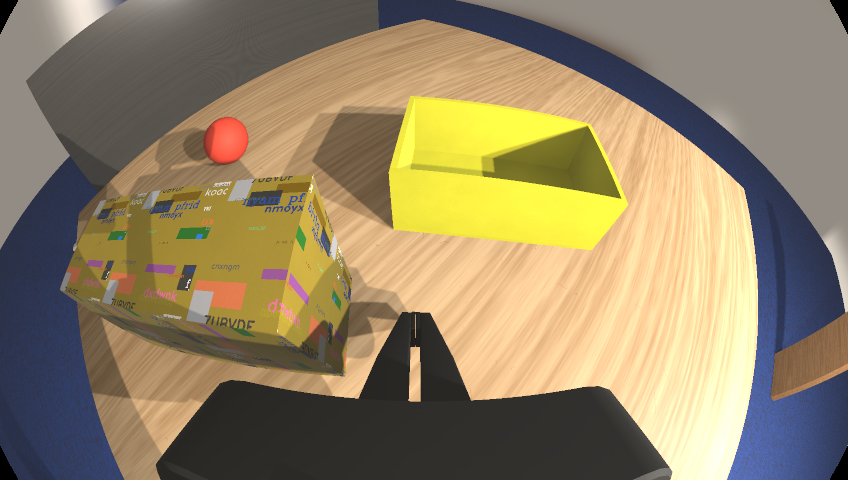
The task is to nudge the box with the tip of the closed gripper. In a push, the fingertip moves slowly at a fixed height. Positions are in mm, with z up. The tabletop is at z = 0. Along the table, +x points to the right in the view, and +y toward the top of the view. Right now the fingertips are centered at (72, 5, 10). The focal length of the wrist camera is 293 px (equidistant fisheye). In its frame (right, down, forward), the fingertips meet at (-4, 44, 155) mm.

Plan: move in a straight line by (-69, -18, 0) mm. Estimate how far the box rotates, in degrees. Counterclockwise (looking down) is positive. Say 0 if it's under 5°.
-17
